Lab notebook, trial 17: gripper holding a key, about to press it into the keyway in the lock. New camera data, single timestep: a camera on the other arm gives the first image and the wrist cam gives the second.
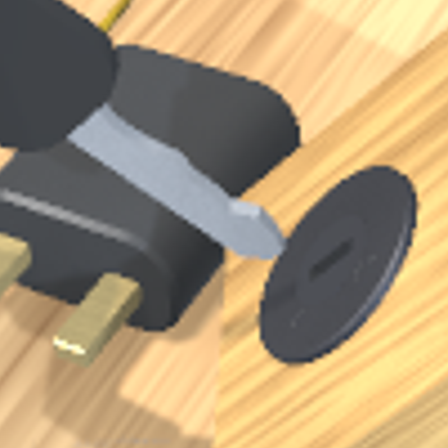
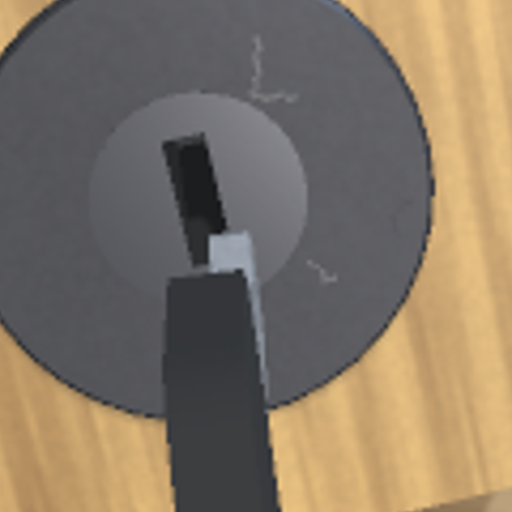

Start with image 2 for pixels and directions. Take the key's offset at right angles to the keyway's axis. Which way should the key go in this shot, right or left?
It should go left.
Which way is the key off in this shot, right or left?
It's off to the right.
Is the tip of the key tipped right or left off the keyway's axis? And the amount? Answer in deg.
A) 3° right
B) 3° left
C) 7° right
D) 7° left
A
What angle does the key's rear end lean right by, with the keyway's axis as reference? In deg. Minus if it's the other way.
-3
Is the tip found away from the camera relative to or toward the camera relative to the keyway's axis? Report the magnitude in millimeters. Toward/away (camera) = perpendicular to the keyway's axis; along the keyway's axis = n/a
away, 2.0 mm
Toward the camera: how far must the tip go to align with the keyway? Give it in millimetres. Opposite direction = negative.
2.0
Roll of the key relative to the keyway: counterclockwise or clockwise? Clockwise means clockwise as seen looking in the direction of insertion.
clockwise
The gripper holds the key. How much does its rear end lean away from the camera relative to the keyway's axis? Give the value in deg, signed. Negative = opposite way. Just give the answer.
1
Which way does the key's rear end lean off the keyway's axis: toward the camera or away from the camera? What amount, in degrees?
away, 1°
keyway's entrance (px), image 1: (330, 260)
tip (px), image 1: (279, 249)
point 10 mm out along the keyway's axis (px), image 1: (275, 223)
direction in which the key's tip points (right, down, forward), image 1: [0.73, 0.50, 0.47]
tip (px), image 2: (235, 258)
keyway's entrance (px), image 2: (198, 200)
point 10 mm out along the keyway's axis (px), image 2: (204, 242)
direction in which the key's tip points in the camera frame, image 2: [-0.05, -0.38, 0.92]
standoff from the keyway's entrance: 7.5 mm
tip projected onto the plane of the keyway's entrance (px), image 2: (229, 226)
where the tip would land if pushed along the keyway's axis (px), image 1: (319, 276)
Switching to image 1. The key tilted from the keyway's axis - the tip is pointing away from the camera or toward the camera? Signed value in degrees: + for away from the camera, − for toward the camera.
-3
